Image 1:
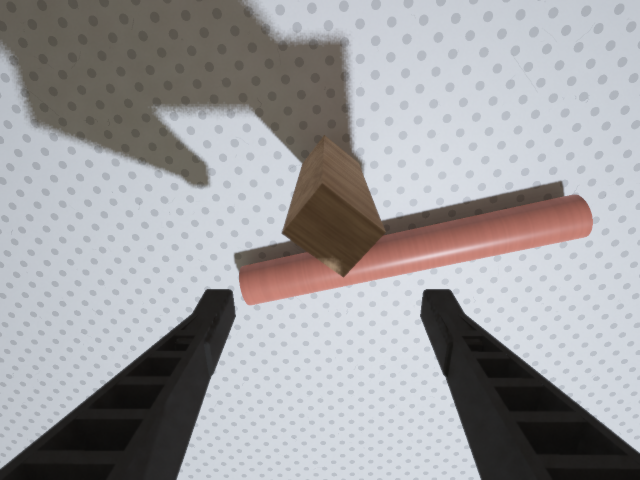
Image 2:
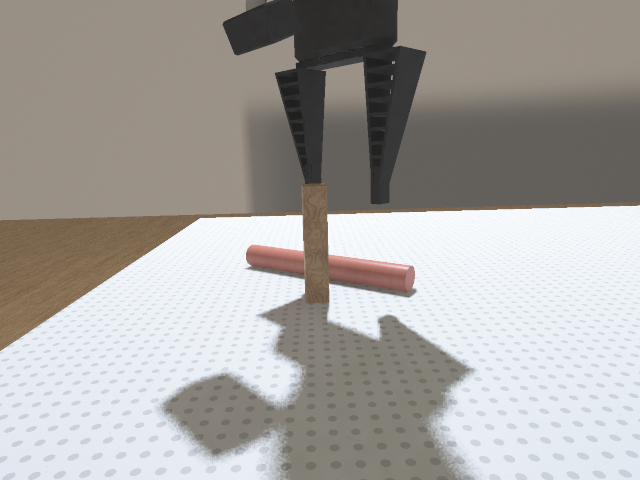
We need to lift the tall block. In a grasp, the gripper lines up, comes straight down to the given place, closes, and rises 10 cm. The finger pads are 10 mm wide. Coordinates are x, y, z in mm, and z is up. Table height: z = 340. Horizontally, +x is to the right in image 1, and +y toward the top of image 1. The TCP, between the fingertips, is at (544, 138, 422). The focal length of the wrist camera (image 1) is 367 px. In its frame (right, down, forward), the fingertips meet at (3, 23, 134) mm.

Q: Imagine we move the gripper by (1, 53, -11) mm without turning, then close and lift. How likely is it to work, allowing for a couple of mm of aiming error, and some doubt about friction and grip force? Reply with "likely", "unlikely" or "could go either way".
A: unlikely
